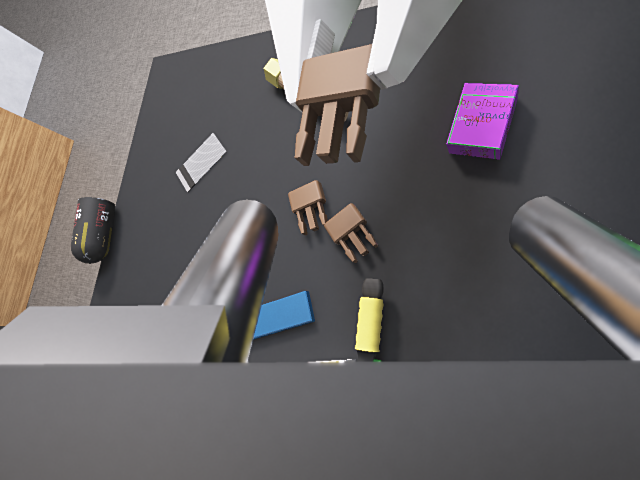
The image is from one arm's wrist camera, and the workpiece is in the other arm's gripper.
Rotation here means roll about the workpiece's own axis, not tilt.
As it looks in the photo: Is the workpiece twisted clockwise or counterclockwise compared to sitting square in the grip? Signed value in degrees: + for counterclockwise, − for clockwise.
-15

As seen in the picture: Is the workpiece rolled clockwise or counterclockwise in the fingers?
clockwise

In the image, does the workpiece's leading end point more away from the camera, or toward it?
toward
